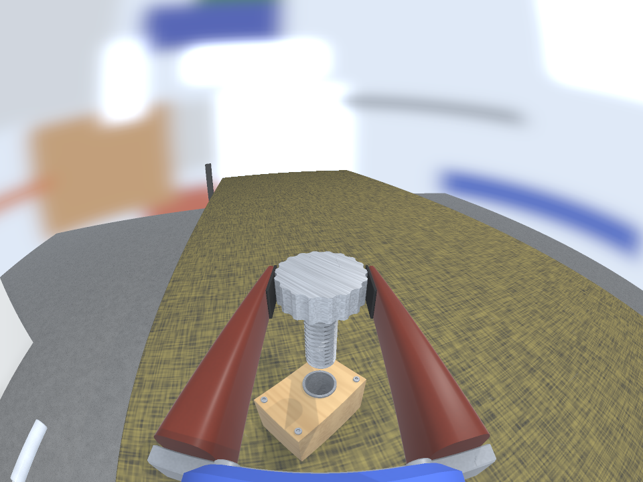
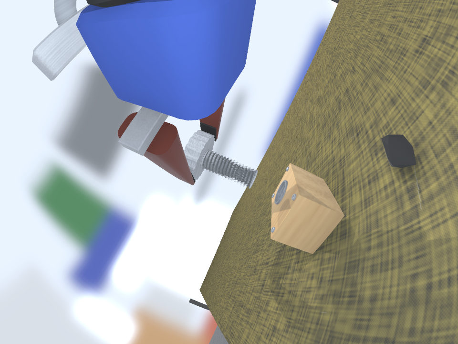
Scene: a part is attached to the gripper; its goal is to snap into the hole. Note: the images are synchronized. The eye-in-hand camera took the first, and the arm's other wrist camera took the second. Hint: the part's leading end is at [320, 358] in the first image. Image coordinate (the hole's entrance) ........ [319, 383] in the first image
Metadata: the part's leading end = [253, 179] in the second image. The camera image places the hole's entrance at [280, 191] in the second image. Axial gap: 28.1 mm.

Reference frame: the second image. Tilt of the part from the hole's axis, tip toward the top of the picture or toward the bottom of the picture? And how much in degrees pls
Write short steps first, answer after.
Tip at [253, 179]
50 mm back along its center line: [206, 159]
If it were straight, that would be at [206, 159]
The difference has a component of 0.0 px toward the bottom of the picture
At about 1.04 px/mm, that's 0.0 / 1.04 = 0.0 mm
Its back end leans asin(0.0 / 50) = 0° that way
=> 0°
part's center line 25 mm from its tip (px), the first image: [320, 331]
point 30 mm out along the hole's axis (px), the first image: [319, 357]
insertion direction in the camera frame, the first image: [0.00, 0.91, 0.41]
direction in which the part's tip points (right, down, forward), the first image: [0.00, 0.91, 0.41]
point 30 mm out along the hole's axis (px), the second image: [251, 179]
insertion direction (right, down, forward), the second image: [0.92, 0.40, -0.05]
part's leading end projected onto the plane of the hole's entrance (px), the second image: [280, 191]
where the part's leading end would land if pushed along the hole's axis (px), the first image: [320, 382]
